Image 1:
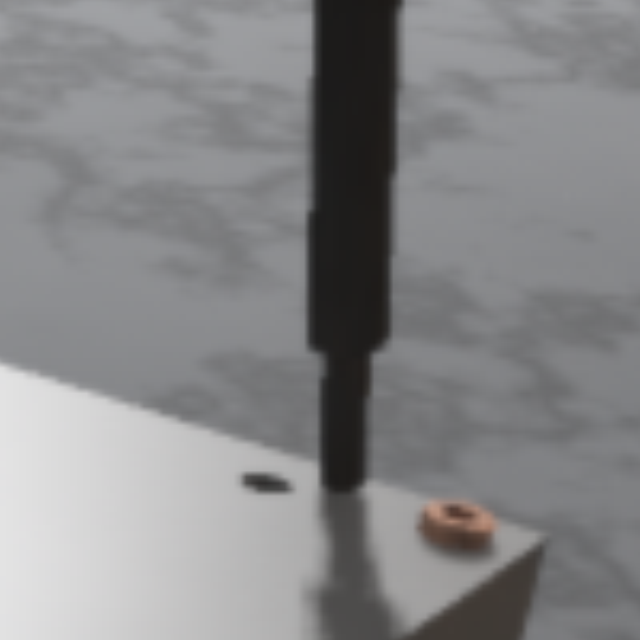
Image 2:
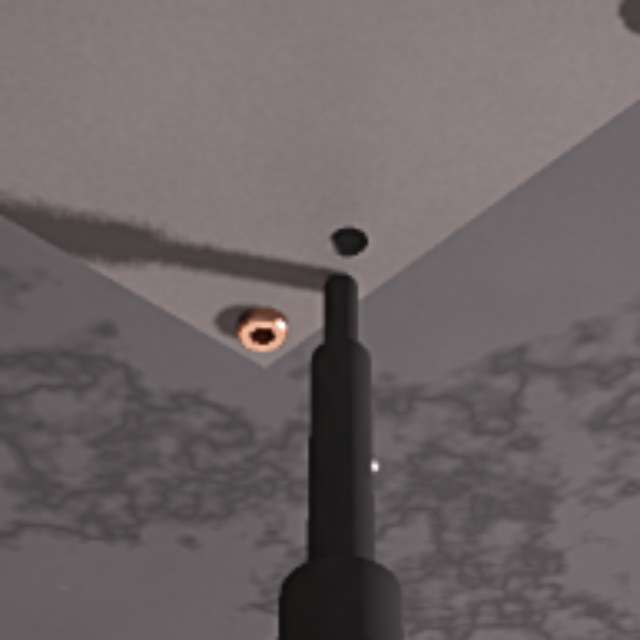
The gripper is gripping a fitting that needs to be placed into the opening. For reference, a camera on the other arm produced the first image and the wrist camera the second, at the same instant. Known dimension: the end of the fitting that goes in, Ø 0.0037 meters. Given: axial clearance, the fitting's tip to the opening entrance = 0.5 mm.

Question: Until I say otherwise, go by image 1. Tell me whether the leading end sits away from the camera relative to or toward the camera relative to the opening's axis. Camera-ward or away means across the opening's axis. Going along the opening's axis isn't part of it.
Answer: Away
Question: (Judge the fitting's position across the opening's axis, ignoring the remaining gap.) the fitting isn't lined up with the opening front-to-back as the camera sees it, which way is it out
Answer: back, away from the camera
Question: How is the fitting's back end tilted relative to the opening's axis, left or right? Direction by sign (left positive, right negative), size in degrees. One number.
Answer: 9
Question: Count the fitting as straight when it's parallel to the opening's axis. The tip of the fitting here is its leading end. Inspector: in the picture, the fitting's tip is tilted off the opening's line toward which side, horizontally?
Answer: Right
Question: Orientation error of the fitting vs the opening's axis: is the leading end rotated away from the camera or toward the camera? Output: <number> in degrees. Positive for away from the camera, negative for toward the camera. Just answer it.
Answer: 7
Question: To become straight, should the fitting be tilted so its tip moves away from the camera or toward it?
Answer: It should be tilted so its tip moves toward the camera.
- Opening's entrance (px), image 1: (266, 483)
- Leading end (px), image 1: (342, 482)
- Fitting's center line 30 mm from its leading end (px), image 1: (353, 125)
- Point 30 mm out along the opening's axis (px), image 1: (339, 114)
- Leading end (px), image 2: (340, 286)
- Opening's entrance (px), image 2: (347, 242)
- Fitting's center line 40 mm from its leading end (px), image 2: (341, 563)
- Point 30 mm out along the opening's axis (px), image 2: (366, 482)
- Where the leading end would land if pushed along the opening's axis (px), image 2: (340, 282)
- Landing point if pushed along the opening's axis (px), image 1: (341, 488)
